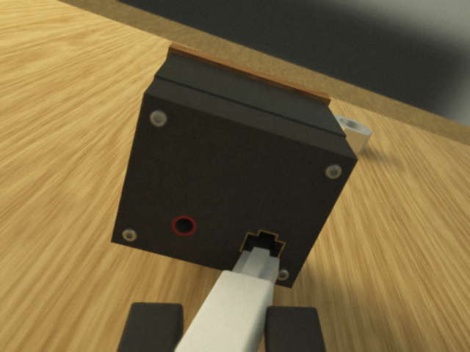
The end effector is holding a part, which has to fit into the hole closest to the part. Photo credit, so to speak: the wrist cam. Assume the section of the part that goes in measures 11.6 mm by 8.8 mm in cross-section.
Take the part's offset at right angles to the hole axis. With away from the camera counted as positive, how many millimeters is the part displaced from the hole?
2.8 mm
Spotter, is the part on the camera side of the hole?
No
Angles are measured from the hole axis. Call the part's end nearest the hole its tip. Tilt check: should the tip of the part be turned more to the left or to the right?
left
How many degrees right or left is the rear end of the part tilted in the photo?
18° left.
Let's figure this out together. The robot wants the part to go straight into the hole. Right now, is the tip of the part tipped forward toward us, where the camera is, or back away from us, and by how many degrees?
Back away from us, 6 degrees.
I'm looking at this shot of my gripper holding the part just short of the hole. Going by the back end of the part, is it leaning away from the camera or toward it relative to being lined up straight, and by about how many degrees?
Toward the camera, 6°
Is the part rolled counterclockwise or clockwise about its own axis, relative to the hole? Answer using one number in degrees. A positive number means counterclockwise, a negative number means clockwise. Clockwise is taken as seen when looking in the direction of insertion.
+16
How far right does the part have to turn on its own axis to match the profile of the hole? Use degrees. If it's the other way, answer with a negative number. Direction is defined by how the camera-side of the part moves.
+16
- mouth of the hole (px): (262, 246)
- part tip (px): (260, 262)
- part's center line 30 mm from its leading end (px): (229, 329)
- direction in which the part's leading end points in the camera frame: [0.32, -0.38, 0.87]
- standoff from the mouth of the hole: 4.4 mm
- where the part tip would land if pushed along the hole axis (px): (260, 253)
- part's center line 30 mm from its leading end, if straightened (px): (266, 341)
